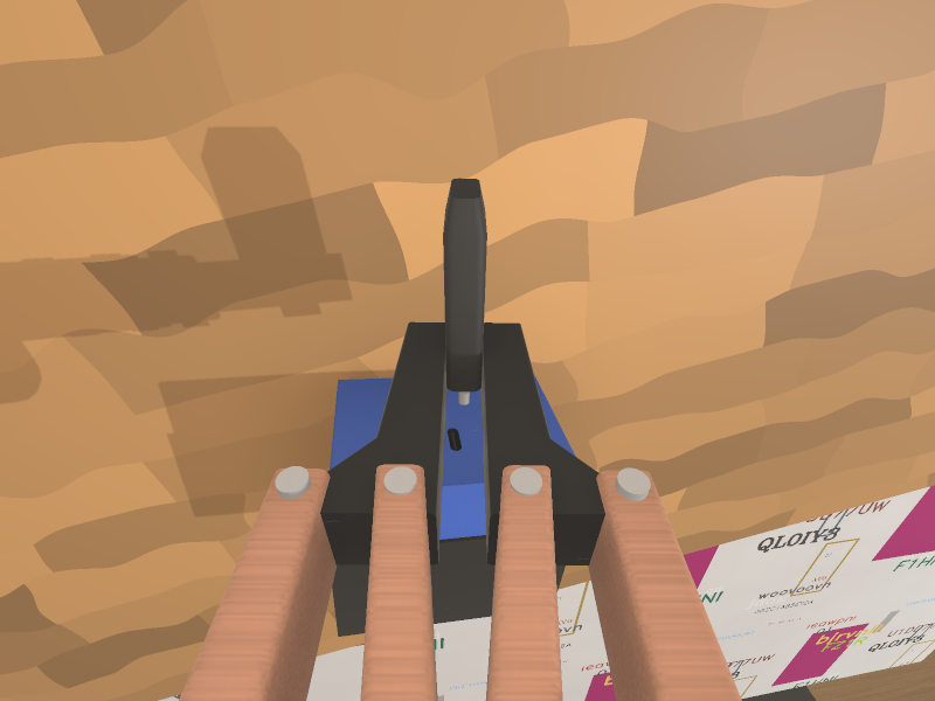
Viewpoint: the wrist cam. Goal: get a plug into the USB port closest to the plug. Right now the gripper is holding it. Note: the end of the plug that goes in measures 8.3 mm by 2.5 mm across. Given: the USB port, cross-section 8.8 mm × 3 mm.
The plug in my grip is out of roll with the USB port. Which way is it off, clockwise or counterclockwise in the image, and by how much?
Clockwise, by 10°.

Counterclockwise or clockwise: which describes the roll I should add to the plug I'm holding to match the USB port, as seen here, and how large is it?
Counterclockwise, 10°.

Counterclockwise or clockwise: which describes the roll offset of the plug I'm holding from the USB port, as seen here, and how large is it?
Clockwise, 10°.

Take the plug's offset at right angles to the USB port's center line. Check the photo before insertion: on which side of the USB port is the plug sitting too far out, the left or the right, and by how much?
The right, 1.4 mm

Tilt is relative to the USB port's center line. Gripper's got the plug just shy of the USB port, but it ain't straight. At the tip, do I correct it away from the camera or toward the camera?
Toward

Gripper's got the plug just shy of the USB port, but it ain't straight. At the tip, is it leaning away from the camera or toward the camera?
Away

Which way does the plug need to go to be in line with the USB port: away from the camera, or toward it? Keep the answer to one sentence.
It needs to go away from the camera.

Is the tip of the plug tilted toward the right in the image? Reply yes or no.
yes

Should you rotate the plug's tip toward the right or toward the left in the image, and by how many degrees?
Toward the left, 4°

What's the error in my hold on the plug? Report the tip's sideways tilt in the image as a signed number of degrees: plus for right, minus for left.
4°
